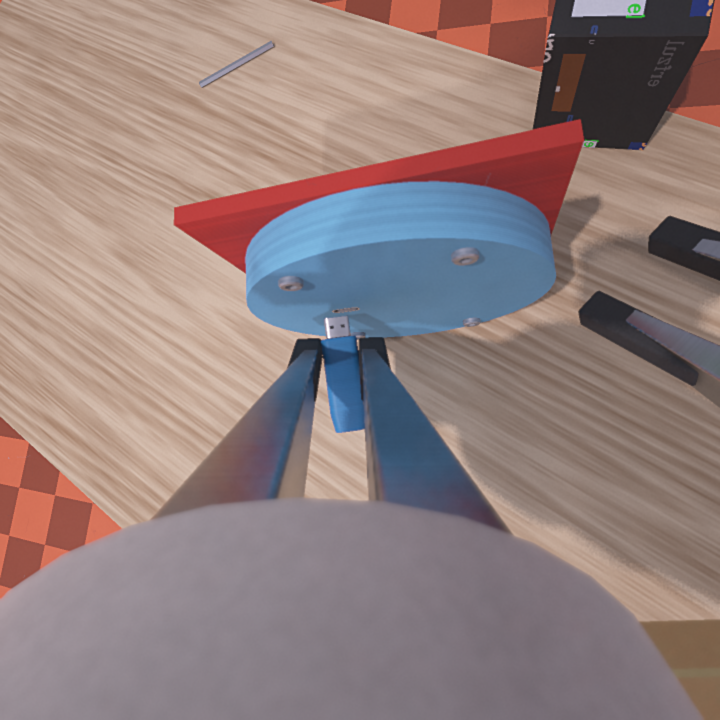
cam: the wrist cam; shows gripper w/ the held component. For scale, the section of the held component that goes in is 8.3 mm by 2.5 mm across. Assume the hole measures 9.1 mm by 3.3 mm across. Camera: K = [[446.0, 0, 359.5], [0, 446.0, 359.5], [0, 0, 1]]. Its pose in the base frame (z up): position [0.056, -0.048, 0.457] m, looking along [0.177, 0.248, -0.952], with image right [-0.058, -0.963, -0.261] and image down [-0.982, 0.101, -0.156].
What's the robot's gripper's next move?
Swing the held component's rear end 4.1° to the left and 12.8° toward the viewer, pivoting on its tip. Roll it 16.1° anticlockwise, as seen from its rear end. Shift the held component 3.4 mm to the right and 5.5 mm away from the viewer. Then push it straight in.
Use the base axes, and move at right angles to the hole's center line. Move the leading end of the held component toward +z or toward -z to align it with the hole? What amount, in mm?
6.2 mm -z
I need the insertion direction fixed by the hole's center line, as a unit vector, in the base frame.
[1.00, 0.00, 0.00]
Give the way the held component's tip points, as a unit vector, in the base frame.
[0.97, 0.01, 0.23]
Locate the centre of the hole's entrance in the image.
(345, 310)
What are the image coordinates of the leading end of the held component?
(336, 316)
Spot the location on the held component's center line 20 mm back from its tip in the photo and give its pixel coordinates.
(343, 376)
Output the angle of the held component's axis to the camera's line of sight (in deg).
86.8
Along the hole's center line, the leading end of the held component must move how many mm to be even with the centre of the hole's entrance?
3.8 mm
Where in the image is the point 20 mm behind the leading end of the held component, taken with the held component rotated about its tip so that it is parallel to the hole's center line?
(339, 375)
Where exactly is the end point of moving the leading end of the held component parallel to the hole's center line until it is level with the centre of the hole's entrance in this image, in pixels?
(335, 305)
